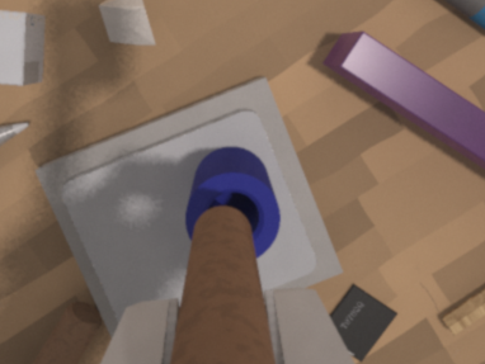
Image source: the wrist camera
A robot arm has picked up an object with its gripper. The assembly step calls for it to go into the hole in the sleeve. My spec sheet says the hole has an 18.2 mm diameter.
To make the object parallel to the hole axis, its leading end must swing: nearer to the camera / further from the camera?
nearer
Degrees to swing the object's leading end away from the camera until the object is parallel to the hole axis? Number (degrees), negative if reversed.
-3.0
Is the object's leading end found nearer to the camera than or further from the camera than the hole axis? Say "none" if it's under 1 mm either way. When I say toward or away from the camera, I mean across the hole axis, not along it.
nearer
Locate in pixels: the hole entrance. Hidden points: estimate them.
[232, 219]
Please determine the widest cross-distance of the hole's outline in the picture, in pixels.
53 px
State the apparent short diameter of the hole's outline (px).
51 px
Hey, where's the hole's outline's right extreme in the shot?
[259, 218]
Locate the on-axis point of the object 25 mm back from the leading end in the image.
[222, 266]
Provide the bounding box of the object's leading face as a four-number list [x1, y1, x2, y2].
[199, 210, 245, 255]
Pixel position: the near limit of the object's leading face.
[222, 210]
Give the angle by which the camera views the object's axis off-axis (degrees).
18.9°
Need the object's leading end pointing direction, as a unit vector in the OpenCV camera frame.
[-0.03, -0.04, 1.00]
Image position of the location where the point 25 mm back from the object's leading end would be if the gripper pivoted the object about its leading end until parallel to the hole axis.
[221, 271]
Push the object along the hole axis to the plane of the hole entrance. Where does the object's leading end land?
[222, 213]
